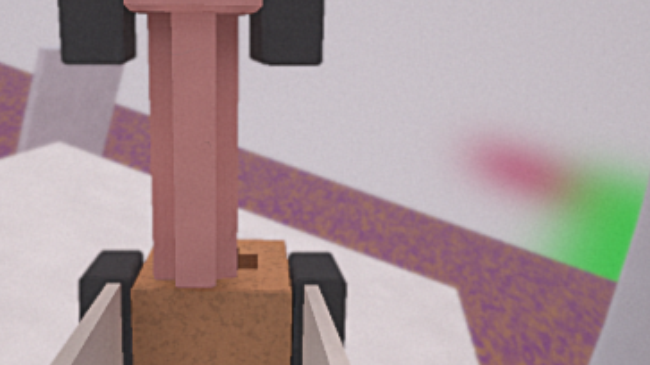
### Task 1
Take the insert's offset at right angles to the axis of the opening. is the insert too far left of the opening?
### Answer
yes

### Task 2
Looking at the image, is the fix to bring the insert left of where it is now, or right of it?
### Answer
The fix is to bring it right.

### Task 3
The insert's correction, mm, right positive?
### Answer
4.3 mm

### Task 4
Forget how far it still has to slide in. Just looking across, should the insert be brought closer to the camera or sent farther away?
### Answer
farther away

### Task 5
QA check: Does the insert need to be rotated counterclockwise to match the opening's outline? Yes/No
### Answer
No
